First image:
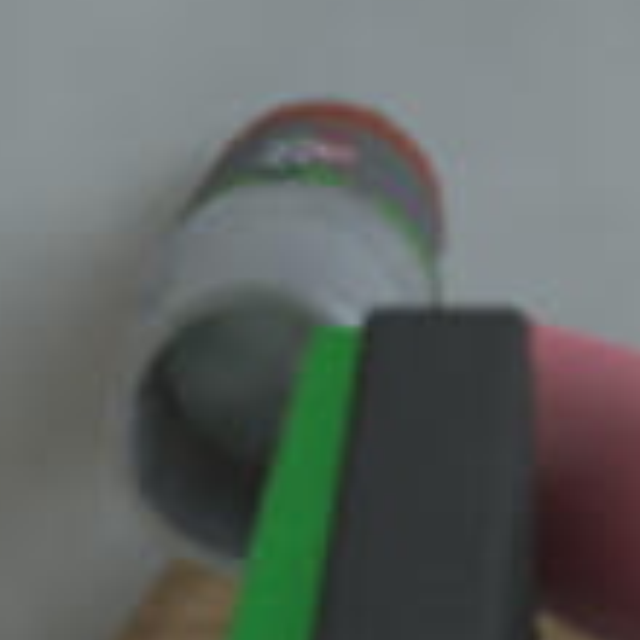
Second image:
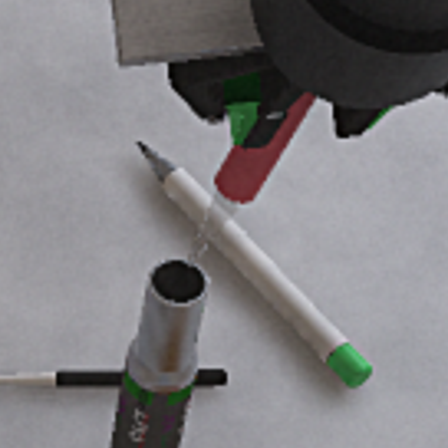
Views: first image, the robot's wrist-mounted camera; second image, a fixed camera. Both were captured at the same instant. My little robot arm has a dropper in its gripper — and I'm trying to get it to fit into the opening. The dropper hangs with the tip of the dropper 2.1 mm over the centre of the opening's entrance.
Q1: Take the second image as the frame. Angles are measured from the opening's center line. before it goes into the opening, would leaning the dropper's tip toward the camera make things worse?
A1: yes

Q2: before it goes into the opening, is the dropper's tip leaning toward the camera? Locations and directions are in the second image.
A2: yes

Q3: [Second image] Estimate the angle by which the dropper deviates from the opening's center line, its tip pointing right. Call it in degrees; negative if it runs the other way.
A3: -14

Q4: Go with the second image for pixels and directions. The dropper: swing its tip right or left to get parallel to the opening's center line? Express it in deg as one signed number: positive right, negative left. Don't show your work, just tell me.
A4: 14

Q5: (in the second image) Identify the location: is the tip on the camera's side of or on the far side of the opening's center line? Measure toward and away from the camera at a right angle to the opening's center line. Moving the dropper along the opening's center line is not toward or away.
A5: far side

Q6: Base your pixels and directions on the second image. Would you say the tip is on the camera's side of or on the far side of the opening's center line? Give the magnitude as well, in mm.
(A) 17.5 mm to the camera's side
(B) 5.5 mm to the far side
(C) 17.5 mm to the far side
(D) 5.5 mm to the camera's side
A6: B
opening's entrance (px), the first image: [255, 430]
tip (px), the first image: [310, 363]
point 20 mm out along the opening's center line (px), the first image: [236, 489]
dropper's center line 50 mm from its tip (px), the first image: [541, 460]
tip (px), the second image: [188, 264]
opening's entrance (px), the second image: [178, 281]
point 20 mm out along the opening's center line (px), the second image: [187, 240]
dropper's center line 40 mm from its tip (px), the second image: [241, 175]
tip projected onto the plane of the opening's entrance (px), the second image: [187, 268]
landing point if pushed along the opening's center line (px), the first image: [311, 358]

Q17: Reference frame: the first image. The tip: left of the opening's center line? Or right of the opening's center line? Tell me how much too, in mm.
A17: right, 3.6 mm
